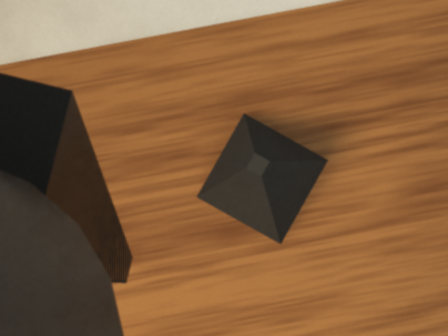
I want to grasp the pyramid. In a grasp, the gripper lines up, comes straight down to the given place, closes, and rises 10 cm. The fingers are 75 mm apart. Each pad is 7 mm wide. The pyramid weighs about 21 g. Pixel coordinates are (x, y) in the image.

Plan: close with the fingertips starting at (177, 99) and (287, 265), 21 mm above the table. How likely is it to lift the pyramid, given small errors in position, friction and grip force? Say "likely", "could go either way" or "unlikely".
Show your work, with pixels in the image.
Way in: clear.
The fingers overlap it by 13 mm from their tips.
They meet a corner or a slope.
That's too steep for friction to hold.
Answer: unlikely
